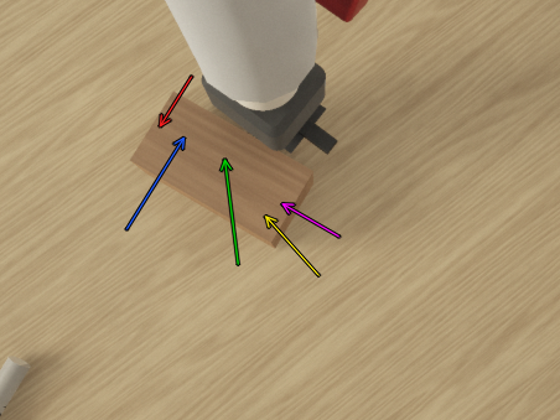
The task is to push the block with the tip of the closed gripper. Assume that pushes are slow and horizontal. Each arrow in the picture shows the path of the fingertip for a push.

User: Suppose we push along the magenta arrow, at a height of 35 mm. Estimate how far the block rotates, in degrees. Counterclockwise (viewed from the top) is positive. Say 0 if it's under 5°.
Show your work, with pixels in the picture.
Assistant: The push goes from (339, 236) to (282, 204).
In the picture, it goes mostly left.
The center of mass is at (226, 172). Projected to the push's height, it's at (223, 169).
The push's line passes through the center of mass.
Pushing left, through the center of mass, slides it with almost no turn.
Answer: 0
